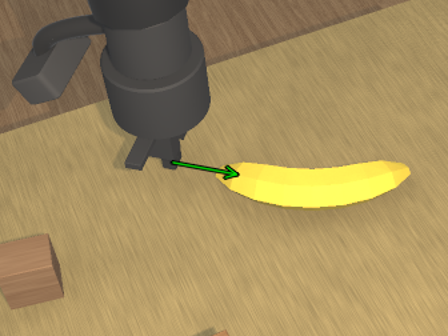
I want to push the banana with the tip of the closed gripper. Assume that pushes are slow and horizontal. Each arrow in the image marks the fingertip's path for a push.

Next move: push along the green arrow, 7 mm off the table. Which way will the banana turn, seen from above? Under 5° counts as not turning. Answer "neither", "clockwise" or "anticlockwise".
neither
